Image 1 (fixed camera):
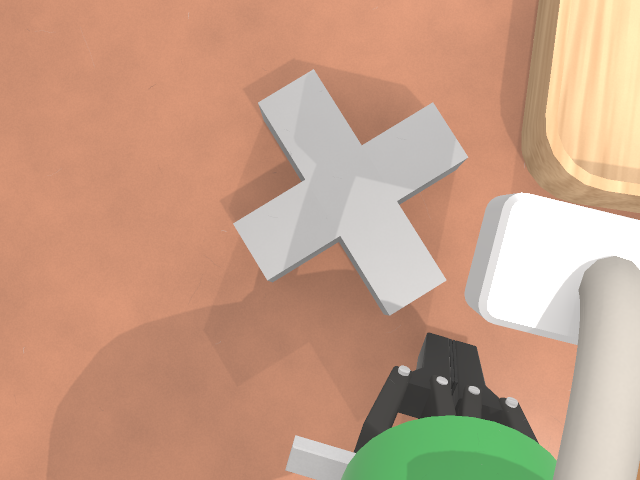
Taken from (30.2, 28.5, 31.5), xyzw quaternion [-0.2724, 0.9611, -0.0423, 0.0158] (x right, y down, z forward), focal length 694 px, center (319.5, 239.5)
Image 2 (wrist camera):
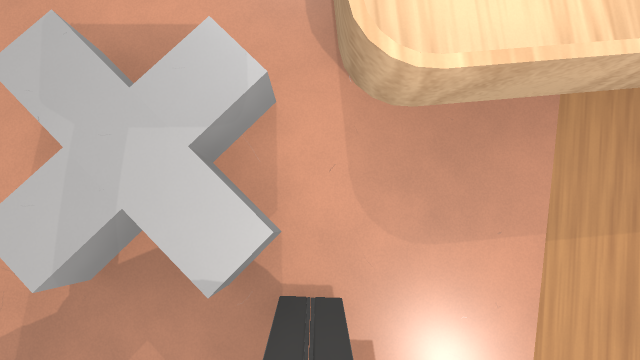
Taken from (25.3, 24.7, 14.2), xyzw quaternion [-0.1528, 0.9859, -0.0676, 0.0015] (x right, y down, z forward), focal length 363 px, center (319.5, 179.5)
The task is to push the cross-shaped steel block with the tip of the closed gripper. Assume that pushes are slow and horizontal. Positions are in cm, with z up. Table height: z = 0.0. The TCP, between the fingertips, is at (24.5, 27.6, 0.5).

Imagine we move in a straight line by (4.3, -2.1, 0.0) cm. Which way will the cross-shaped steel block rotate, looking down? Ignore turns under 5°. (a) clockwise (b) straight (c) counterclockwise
b
